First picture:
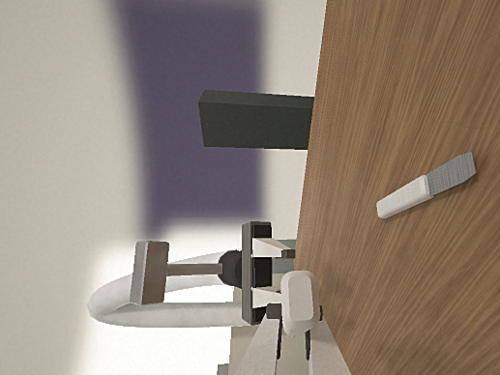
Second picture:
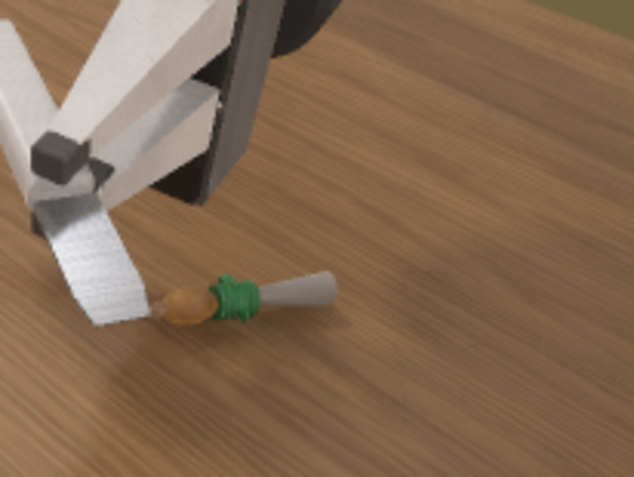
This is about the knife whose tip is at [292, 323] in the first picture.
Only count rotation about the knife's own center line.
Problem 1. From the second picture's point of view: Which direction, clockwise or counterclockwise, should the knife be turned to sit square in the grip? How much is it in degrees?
6° counterclockwise
